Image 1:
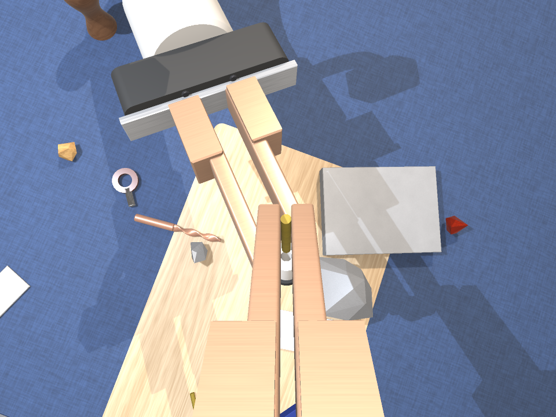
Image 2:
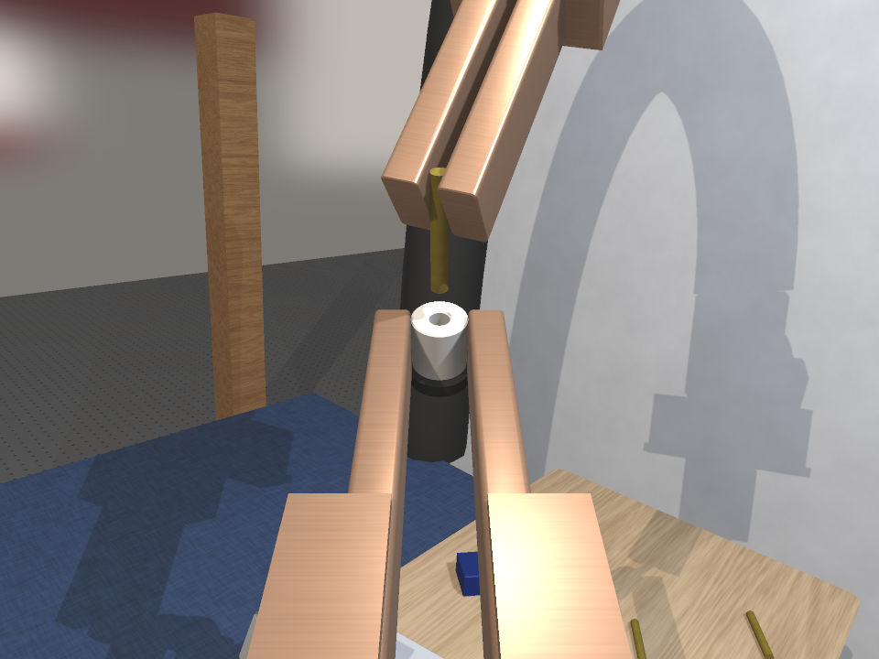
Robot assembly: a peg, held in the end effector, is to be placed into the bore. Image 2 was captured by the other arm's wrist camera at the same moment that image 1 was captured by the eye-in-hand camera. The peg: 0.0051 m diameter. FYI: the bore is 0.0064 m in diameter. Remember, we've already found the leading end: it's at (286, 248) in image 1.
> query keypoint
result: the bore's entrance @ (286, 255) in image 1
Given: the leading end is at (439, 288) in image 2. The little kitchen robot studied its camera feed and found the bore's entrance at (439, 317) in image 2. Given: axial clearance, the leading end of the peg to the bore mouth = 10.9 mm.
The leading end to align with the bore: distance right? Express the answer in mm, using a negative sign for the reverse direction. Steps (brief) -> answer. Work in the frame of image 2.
Leading end at (439, 288), bore at (439, 317)
Gap along the axis ≈ 10.9 mm
Pushed straight in, it lands at (439, 317)
Its miss has a component of 0.0 px right
Scale that way ≈ 3.29 px/mm
Offset = 0.0 / 3.29 = 0.0 mm
So: 0.0
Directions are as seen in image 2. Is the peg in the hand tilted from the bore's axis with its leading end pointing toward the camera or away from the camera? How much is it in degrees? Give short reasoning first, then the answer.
Leading end at (439, 288)
30 mm back along its center line: (439, 196)
If it were straight, that would be at (439, 196)
The difference has a component of 0.0 px away from the camera
At about 1.78 px/mm, that's 0.0 / 1.78 = 0.0 mm
Its back end leans asin(0.0 / 30) = 0° that way
So: 0°
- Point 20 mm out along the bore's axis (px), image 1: (286, 242)
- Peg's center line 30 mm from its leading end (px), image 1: (286, 225)
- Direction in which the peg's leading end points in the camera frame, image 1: [0.02, 0.46, 0.89]
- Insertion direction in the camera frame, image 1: [0.02, 0.46, 0.89]
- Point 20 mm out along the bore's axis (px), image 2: (439, 262)
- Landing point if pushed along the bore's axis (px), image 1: (286, 255)
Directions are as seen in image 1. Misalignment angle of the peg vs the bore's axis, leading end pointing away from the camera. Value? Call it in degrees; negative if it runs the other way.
0
